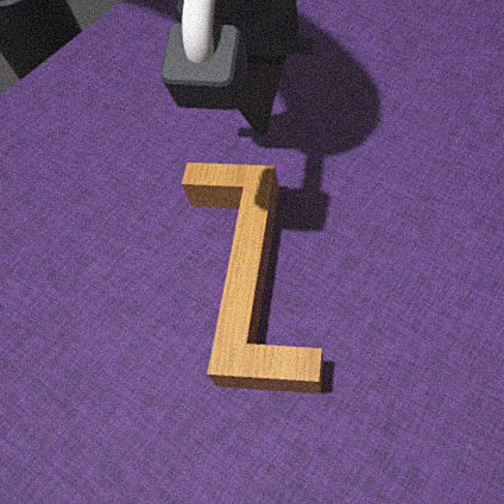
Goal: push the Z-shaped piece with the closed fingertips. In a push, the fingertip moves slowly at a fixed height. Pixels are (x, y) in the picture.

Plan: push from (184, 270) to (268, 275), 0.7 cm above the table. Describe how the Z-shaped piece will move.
It slides along with almost no turn.

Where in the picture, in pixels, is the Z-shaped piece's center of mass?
(248, 268)

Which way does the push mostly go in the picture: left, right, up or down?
right
